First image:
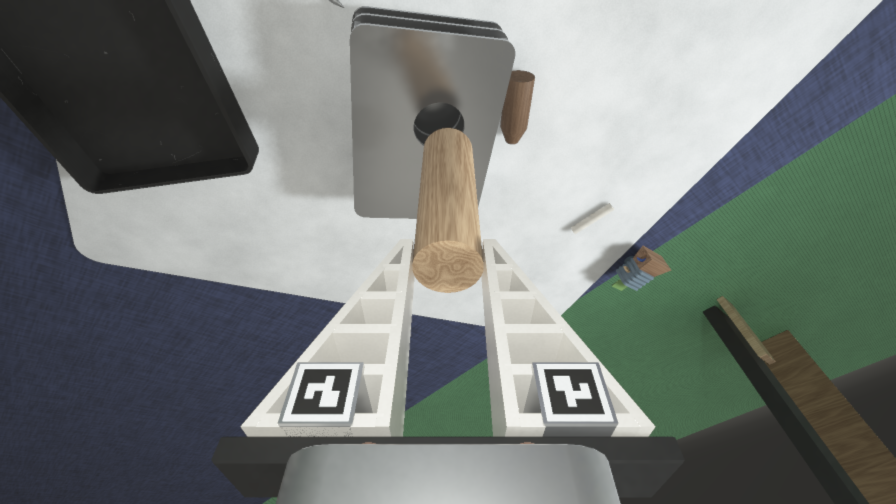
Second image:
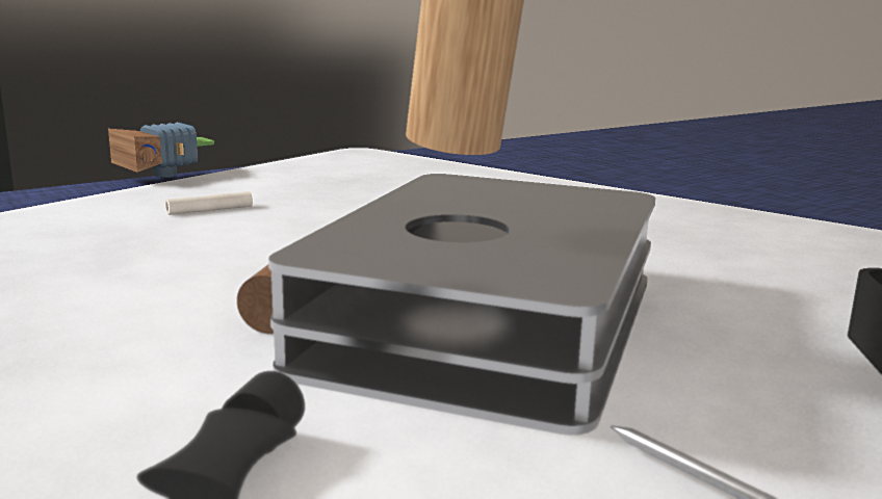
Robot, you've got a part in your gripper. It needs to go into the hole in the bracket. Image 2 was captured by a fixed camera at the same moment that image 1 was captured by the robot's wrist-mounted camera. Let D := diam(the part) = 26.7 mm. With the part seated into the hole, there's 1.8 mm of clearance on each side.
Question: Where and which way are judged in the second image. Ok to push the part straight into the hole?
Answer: No. Tilt the part's rear end 6.2 deg left and 5.9 deg to the far side, pivoting on its tip. Move the part 1.9 mm right. Then slide it straight in.
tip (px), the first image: [447, 151]
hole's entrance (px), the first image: [439, 127]
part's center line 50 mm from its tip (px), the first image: [447, 203]
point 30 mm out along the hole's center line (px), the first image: [445, 155]
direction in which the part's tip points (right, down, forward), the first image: [0.00, -0.66, 0.75]
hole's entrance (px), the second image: [457, 227]
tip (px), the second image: [453, 140]
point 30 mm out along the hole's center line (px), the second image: [460, 123]
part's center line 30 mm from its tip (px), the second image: [468, 31]
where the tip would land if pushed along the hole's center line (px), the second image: [450, 226]
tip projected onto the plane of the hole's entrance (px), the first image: [442, 128]
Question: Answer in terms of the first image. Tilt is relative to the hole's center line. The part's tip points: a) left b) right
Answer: b
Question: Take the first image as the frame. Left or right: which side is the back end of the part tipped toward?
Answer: Left
